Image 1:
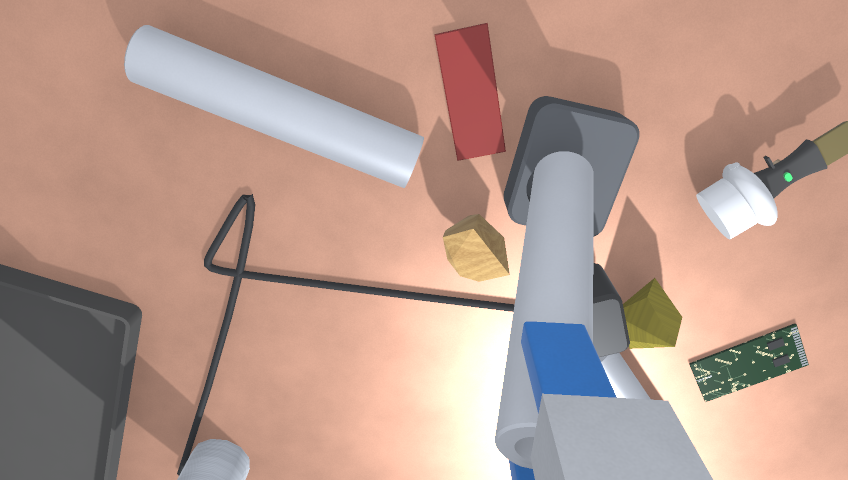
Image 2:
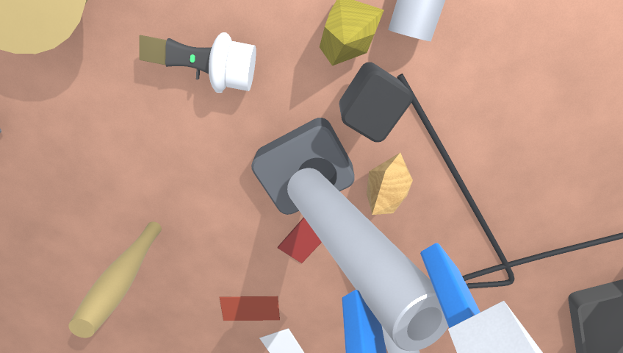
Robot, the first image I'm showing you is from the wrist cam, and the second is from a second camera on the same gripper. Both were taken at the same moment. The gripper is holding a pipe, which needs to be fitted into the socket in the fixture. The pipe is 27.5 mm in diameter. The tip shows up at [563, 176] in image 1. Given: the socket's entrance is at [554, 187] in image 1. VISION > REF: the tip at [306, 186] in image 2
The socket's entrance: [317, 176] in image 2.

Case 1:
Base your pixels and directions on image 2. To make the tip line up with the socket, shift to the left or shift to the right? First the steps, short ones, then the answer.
Tip at [306, 186], socket at [317, 176]
Gap along the axis ≈ 7.9 mm
Pushed straight in, it lands at [306, 181]
Its miss has a component of 10.2 px to the left
Scale that way ≈ 1.41 px/mm
Offset = 10.2 / 1.41 = 7.2 mm
Answer: right

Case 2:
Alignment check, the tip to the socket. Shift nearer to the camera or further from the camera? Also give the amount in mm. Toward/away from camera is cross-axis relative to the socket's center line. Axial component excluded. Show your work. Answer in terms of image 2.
Image 2: tip at [306, 186], socket at [317, 176]
Image 1: tip at [563, 176], socket at [554, 187]
Let g be the gap along the axis, d the offset away from image 2's camera, and s the offset to the right in image 2
s ≈ -7.2 mm
In image 2 it looks 7.5 mm out along the axis: 0.42 g + 0.91 d + 0.03 s = 7.5
In image 1 it looks -2.7 mm out along the axis: 0.39 g - 0.9 d + 0.19 s = -2.7
Solving: g = 7.8 mm, d = 4.9 mm
Answer: 4.9 mm nearer

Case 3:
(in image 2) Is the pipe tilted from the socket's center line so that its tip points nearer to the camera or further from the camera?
further

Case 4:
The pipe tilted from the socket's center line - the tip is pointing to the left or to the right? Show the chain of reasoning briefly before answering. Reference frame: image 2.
Tip at [306, 186]
50 mm back along its center line: [334, 219]
If it were straight, that would be at [303, 224]
The difference has a component of 31.1 px to the right
At about 1.72 px/mm, that's 31.1 / 1.72 = 18.1 mm
Its tail end leans asin(18.1 / 50) = 21° that way, so its tip points to the left
Answer: left
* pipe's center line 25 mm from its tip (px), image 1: [560, 208]
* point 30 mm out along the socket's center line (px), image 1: [568, 210]
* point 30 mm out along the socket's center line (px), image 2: [316, 195]
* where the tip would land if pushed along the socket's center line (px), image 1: [559, 171]

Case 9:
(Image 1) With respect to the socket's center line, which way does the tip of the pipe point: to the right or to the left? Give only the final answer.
right

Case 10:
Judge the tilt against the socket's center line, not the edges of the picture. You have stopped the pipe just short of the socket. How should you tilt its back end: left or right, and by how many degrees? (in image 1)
Right, 12°
